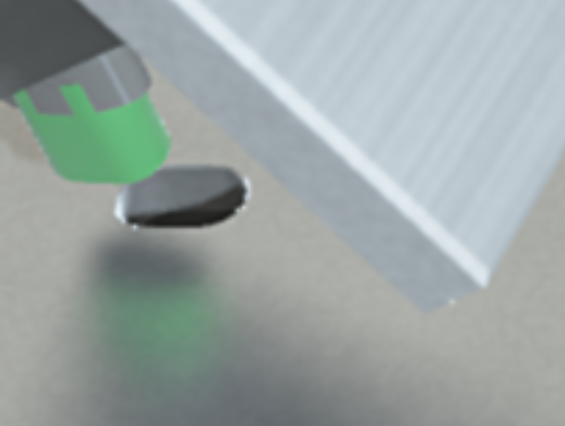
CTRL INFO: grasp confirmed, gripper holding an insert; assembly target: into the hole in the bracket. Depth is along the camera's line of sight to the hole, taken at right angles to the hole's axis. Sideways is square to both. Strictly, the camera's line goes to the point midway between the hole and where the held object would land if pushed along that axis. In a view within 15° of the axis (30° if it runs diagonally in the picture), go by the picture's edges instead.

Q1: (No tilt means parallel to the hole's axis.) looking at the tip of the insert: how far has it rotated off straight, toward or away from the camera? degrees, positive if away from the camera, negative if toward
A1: -4°

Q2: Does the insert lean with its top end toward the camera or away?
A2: away

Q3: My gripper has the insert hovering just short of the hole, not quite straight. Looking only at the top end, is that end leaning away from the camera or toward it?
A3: Away from the camera.

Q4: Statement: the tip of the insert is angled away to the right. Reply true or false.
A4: true

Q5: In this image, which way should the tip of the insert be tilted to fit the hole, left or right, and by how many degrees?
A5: Left, 8 degrees

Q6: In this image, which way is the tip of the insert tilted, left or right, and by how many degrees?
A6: Right, 8 degrees

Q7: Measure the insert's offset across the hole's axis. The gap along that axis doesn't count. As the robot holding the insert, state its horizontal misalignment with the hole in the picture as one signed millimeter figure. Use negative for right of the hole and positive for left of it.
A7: +3.8 mm

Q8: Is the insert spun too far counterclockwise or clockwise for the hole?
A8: Clockwise
